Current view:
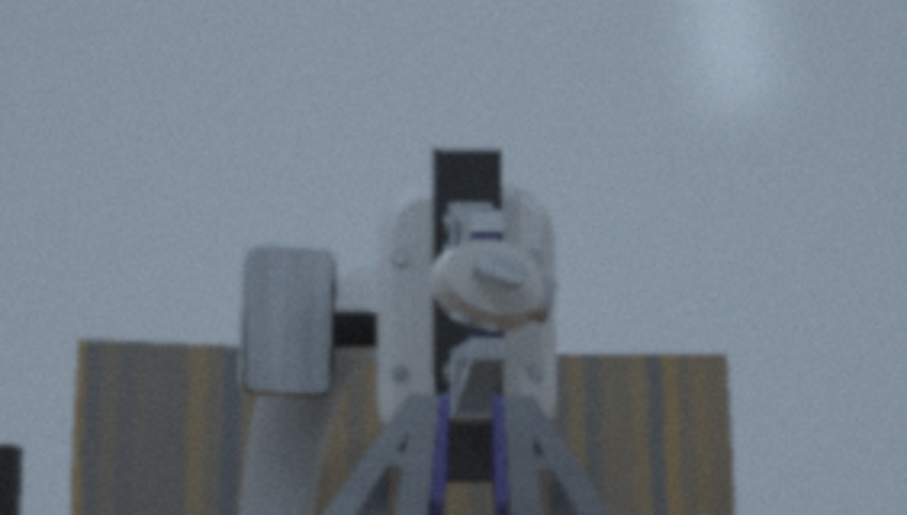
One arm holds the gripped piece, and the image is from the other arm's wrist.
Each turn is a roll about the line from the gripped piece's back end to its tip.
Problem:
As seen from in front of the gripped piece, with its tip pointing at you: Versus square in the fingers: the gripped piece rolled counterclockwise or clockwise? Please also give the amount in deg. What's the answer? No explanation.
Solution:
Clockwise, 19 degrees
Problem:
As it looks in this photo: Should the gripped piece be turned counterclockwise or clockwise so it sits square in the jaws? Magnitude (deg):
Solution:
Counterclockwise, 19 degrees
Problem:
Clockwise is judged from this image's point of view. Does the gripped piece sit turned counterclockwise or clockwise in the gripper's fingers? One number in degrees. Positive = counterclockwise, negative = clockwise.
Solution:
-19
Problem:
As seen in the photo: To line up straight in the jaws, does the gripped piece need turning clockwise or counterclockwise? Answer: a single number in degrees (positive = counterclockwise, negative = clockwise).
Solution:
19
